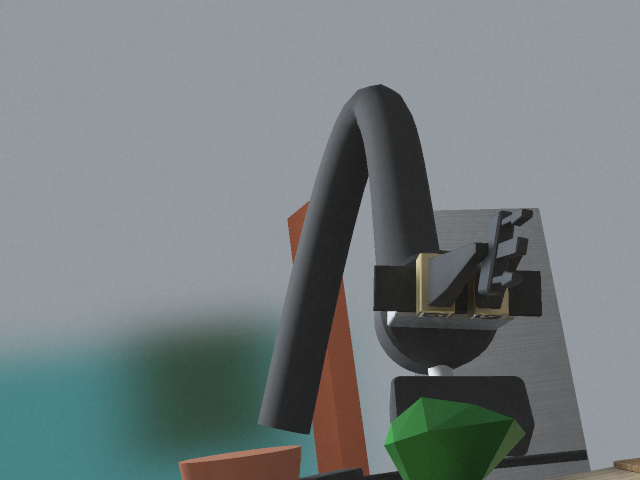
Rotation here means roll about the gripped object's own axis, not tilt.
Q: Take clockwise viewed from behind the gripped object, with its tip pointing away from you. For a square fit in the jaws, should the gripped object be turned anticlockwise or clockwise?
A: Clockwise
